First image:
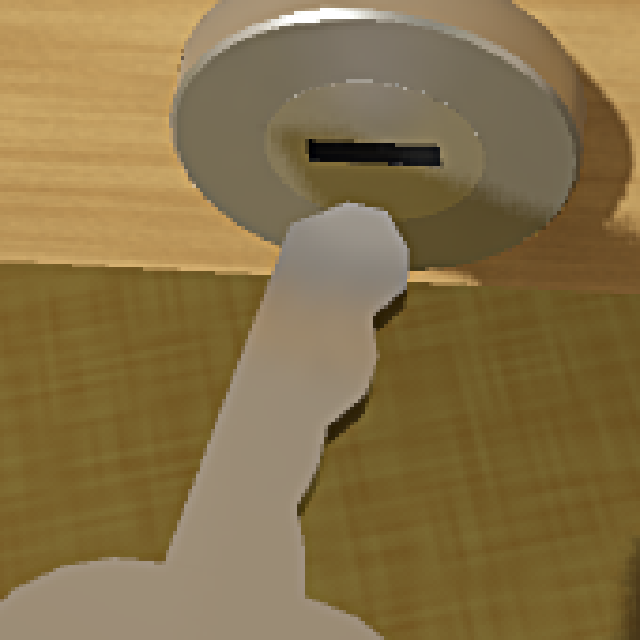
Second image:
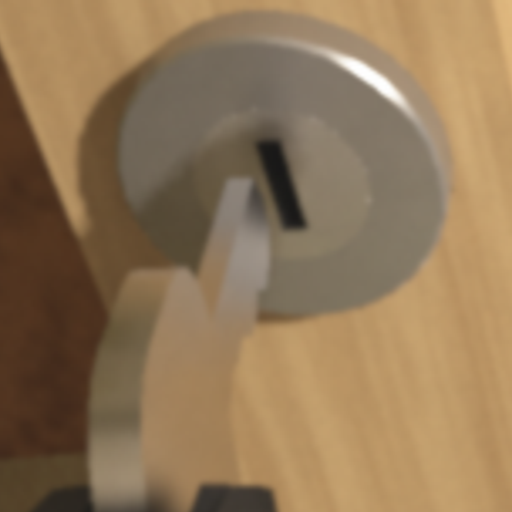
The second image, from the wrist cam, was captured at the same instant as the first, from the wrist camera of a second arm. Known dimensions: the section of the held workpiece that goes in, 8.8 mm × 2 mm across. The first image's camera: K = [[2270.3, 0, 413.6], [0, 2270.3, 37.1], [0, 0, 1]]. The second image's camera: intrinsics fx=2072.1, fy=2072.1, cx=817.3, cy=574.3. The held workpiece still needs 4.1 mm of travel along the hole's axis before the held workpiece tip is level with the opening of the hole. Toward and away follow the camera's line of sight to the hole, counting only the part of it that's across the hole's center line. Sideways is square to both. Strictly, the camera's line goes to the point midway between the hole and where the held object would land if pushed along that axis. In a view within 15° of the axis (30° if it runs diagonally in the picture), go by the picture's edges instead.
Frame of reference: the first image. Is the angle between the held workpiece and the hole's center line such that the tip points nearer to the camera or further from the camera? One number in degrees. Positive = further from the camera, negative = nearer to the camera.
+5
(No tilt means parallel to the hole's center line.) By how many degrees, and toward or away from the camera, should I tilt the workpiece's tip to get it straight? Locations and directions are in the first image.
5 degrees, toward the camera.
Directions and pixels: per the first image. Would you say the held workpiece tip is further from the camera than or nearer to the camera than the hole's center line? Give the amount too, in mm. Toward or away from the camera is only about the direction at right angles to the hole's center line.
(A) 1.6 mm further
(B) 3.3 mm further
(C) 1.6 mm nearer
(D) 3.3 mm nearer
A
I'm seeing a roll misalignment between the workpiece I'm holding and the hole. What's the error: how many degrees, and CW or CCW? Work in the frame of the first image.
5° CW
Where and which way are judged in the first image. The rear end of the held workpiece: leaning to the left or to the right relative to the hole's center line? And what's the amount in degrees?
Left, 8°
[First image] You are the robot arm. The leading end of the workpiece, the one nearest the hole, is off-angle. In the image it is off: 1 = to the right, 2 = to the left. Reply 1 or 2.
1
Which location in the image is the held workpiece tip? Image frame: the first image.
(366, 216)
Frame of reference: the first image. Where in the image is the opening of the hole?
(374, 153)
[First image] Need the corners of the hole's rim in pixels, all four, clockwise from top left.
(306, 139), (440, 145), (441, 166), (308, 160)
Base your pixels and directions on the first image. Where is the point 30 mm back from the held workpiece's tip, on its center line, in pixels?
(236, 594)
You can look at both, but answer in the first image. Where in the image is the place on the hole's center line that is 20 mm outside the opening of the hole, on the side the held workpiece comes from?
(339, 408)
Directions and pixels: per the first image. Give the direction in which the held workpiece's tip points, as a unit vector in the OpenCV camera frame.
[0.23, -0.66, 0.72]
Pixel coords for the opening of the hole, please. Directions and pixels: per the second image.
(281, 185)
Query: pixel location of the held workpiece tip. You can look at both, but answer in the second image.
(253, 212)
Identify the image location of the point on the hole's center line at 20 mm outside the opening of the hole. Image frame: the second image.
(235, 326)
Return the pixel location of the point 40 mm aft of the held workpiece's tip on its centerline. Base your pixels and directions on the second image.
(183, 465)
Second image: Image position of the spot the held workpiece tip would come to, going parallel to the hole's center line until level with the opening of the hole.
(263, 185)
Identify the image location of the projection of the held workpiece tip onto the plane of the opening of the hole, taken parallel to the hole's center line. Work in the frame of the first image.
(372, 167)
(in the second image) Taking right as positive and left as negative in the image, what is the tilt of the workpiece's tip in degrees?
-2°
